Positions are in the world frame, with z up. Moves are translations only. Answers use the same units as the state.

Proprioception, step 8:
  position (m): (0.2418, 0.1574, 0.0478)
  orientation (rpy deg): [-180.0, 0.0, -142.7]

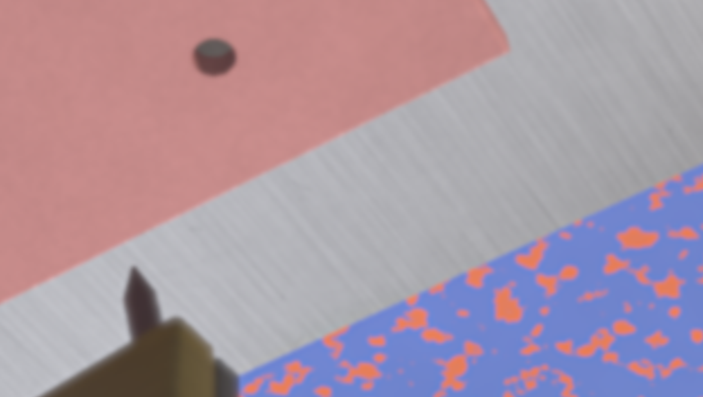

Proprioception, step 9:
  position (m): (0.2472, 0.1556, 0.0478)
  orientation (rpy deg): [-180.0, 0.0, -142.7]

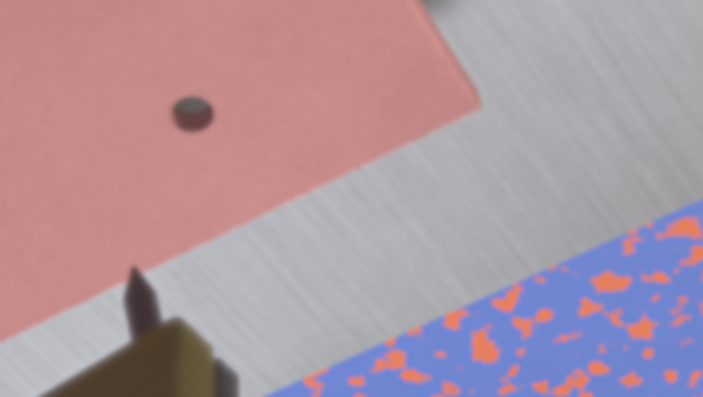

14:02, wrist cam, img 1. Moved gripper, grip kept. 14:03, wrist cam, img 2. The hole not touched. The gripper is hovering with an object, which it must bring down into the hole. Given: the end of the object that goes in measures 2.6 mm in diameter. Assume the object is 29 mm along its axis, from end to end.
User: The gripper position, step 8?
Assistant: (0.2418, 0.1574, 0.0478)
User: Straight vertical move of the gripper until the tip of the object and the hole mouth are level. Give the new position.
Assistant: (0.2472, 0.1556, 0.0327)
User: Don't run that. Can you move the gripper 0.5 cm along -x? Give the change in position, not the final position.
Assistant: (-0.0050, 0.0000, 0.0000)
